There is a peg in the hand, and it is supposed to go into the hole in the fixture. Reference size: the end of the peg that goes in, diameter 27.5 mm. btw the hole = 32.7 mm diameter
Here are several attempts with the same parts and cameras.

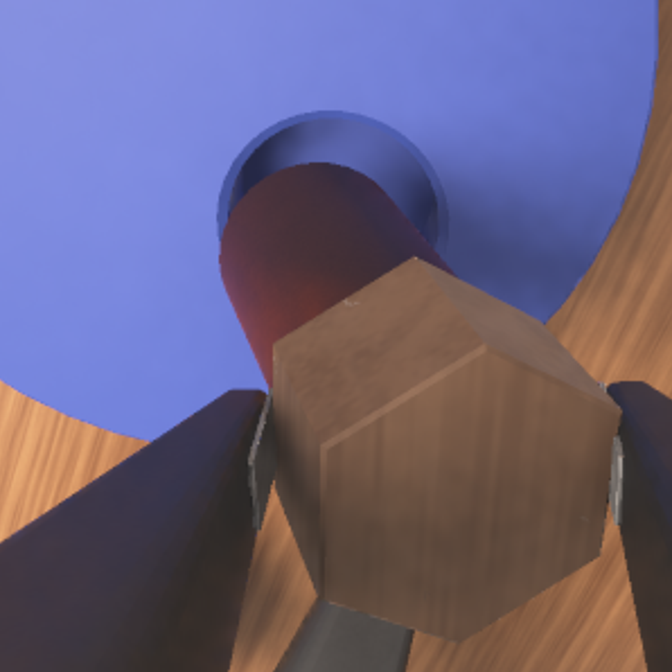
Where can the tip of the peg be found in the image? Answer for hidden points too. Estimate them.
[310, 250]

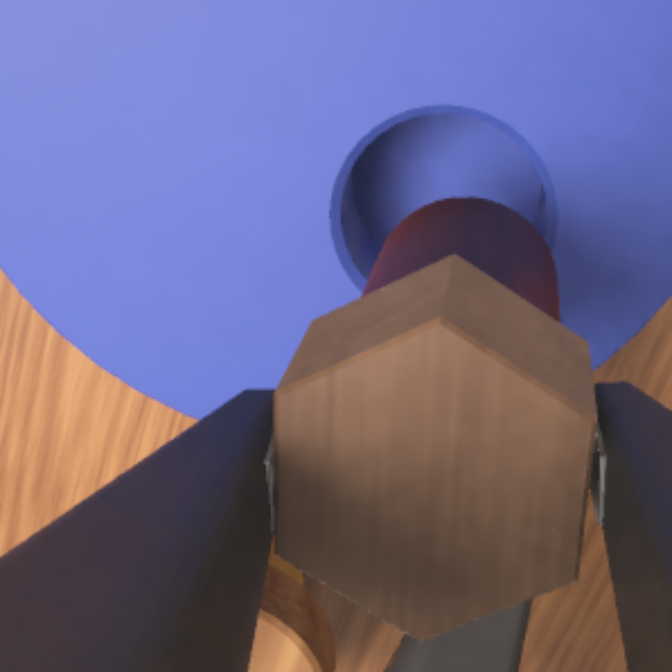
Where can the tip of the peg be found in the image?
[466, 284]

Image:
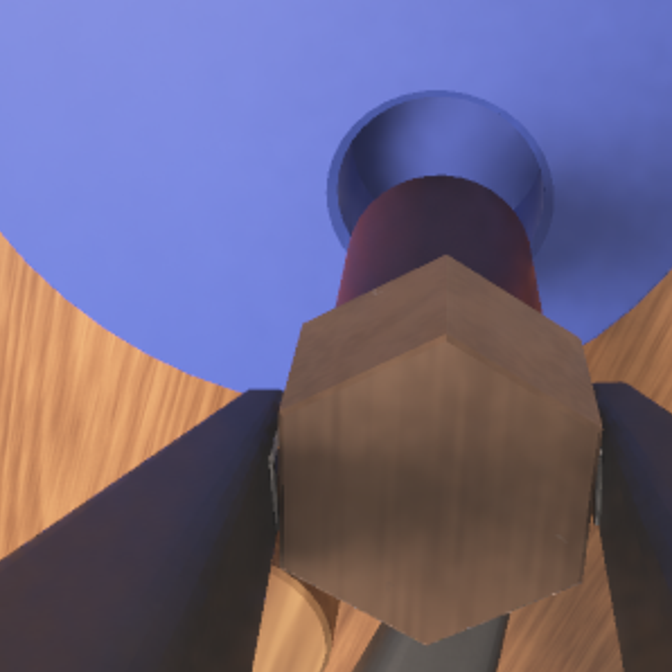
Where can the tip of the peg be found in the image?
[439, 262]

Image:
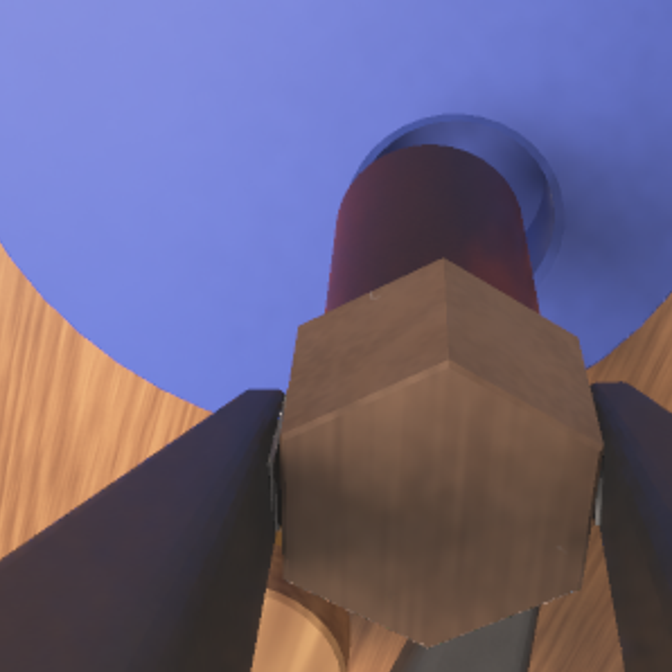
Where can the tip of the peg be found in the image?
[429, 230]

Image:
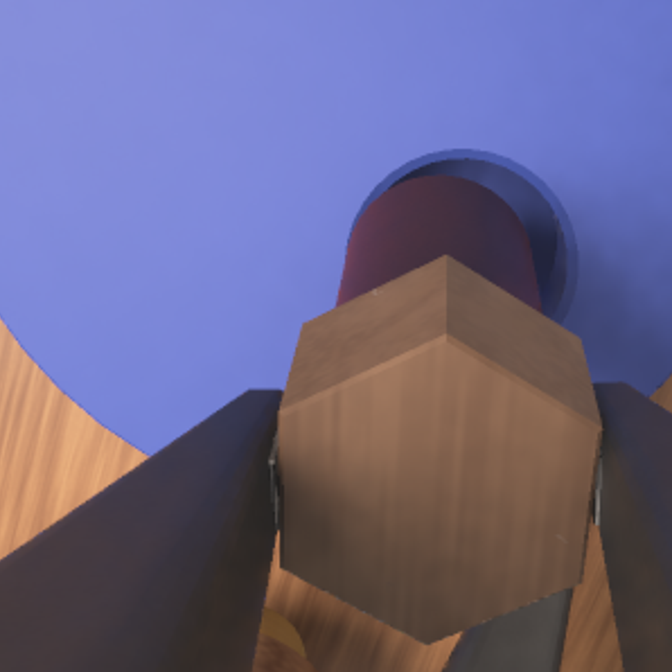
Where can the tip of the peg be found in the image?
[439, 262]
